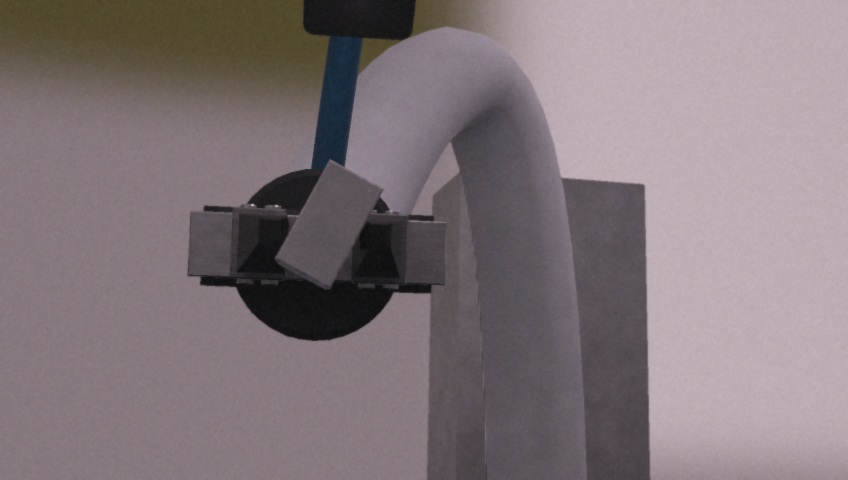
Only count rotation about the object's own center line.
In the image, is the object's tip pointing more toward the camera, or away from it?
Toward

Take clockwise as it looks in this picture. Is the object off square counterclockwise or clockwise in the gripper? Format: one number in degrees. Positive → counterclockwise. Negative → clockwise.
-26
